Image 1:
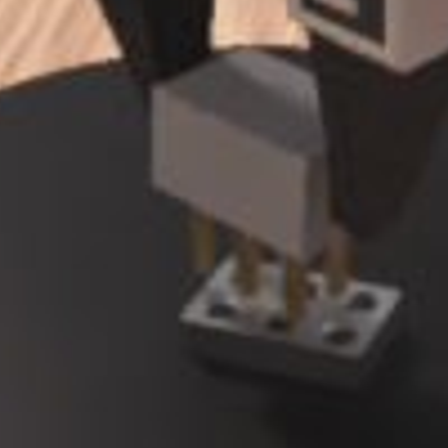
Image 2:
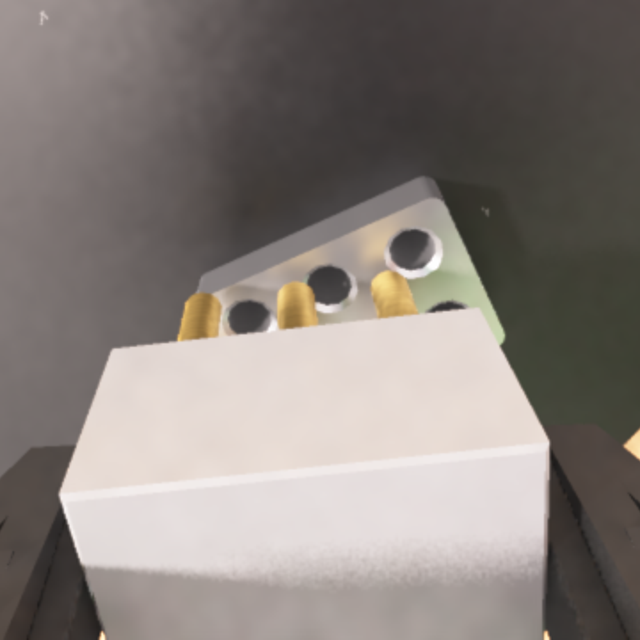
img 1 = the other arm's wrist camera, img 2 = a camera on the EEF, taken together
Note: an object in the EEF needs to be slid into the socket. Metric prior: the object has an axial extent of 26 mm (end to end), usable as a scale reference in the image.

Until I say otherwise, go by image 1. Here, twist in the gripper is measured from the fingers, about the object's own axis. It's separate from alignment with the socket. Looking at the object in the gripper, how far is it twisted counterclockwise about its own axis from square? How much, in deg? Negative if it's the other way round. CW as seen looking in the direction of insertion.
3.9
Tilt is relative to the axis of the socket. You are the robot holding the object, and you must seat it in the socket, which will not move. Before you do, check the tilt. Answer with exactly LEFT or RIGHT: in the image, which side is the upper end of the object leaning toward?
RIGHT
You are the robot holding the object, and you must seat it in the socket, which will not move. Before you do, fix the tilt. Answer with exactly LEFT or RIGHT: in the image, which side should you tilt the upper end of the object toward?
LEFT
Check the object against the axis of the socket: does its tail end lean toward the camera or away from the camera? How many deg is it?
Toward, 1.2 degrees
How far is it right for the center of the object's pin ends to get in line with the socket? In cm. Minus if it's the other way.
0.29
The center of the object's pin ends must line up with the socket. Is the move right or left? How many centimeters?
Right, 0.29 cm
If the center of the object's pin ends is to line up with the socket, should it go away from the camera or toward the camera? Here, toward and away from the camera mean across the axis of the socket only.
Toward
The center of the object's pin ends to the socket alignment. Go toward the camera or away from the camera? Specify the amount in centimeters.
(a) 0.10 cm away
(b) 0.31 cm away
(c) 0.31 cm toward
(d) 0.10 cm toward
c
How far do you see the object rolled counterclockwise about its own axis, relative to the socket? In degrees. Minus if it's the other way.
-20.2
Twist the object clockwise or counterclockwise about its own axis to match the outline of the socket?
Counterclockwise
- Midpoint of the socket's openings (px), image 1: (291, 304)
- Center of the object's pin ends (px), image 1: (268, 278)
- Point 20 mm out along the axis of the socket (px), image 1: (290, 166)
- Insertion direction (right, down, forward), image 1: [-0.01, 0.85, 0.53]
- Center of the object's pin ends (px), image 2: (301, 337)
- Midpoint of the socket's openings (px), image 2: (348, 323)
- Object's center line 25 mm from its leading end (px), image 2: (317, 580)
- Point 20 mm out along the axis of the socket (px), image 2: (364, 490)
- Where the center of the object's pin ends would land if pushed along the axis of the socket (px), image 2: (301, 324)
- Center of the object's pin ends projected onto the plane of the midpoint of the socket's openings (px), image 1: (268, 292)
